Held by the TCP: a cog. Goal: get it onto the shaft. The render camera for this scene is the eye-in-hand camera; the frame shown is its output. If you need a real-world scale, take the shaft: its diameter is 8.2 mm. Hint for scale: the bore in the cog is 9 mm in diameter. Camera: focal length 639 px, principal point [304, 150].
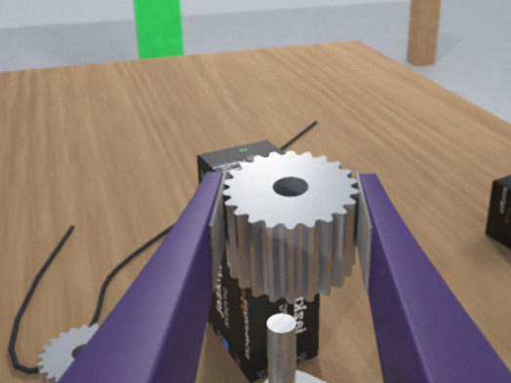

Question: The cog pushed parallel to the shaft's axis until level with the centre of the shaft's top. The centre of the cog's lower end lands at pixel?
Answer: [291, 330]
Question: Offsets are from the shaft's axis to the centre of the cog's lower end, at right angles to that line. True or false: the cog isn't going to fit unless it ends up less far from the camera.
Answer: False
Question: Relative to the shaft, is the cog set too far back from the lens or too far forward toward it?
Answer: Too far forward toward the lens, 3.0 mm.
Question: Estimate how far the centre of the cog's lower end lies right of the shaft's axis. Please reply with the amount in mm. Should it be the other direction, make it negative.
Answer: 2.7
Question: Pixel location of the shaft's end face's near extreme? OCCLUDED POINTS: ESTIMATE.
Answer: [281, 332]
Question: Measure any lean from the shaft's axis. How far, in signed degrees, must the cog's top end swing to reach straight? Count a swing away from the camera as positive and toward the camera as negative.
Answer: +7°
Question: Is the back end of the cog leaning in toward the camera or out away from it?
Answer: toward
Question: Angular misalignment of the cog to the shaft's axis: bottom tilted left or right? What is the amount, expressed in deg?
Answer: Right, 1°
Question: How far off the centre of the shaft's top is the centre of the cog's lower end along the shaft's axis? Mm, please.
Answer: 23.8 mm
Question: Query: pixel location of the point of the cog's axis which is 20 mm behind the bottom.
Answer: [290, 195]
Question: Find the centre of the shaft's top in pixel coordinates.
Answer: [281, 323]
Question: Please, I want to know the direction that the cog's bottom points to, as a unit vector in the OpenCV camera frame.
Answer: [0.00, 0.86, 0.51]
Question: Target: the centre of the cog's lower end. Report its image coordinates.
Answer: [291, 257]
